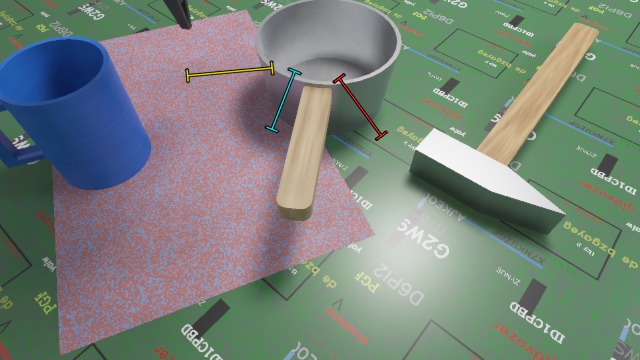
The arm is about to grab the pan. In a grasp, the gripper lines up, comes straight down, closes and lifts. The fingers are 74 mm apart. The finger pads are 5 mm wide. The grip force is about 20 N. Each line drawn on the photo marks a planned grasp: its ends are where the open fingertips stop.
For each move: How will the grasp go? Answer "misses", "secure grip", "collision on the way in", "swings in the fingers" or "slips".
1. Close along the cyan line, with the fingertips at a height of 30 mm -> swings in the fingers
